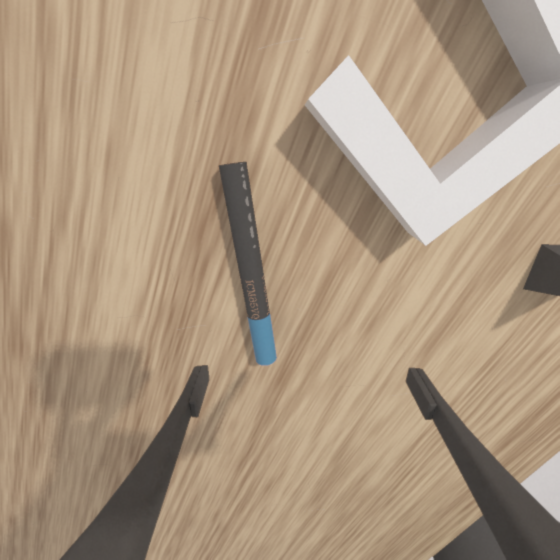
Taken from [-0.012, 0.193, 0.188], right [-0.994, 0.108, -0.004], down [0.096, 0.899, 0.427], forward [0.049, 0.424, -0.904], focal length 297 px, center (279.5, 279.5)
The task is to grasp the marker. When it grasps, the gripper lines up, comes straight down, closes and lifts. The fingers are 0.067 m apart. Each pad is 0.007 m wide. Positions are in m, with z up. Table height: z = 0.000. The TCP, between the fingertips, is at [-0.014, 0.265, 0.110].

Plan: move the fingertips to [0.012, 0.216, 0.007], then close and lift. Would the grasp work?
Yes.

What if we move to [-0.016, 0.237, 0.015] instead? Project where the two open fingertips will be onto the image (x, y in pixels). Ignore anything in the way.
[238, 220] and [352, 221]

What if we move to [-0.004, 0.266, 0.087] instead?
[198, 335] and [360, 337]

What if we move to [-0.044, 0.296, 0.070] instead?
[298, 357] and [432, 359]

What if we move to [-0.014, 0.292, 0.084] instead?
[233, 376] and [380, 378]
